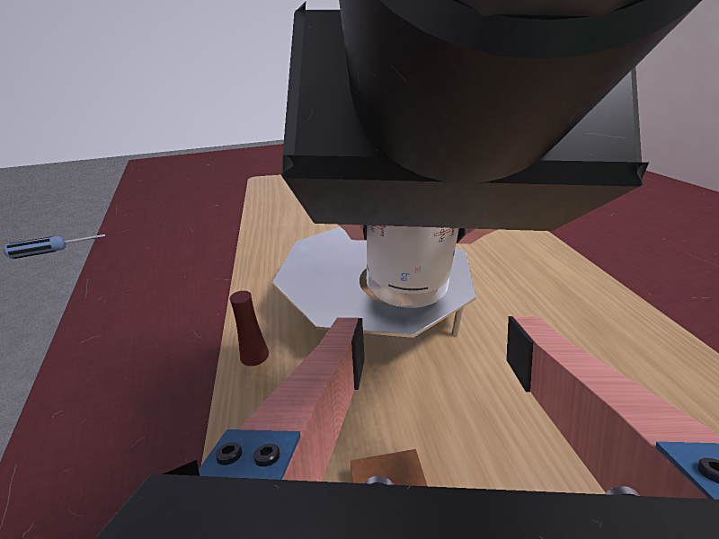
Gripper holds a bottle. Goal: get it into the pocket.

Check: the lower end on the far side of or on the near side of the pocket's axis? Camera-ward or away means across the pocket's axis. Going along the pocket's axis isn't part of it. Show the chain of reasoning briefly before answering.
Lower end at (406, 281), pocket at (398, 280)
Gap along the axis ≈ 10.2 mm
Pushed straight in, it lands at (405, 292)
Its miss has a component of 11.0 px to the near side
Scale that way ≈ 0.73 px/mm
Offset = 11.0 / 0.73 = 15.1 mm
Answer: near side

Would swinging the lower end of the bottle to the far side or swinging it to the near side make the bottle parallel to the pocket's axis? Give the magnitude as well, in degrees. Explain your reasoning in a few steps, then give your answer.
Lower end at (406, 281)
30 mm back along its center line: (409, 249)
If it were straight, that would be at (409, 248)
The difference has a component of 1.2 px to the near side
At about 0.69 px/mm, that's 1.2 / 0.69 = 1.7 mm
Its upper end leans asin(1.7 / 30) = 3° that way, so its lower end points to the far side
Answer: near side, 3 deg

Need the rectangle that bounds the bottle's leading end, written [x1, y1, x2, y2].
[369, 260, 444, 307]

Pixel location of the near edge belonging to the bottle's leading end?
(405, 307)

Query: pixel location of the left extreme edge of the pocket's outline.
(359, 277)

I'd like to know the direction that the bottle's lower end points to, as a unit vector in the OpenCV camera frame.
[0.01, 0.80, 0.60]

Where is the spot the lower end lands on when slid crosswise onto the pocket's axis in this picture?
(399, 270)
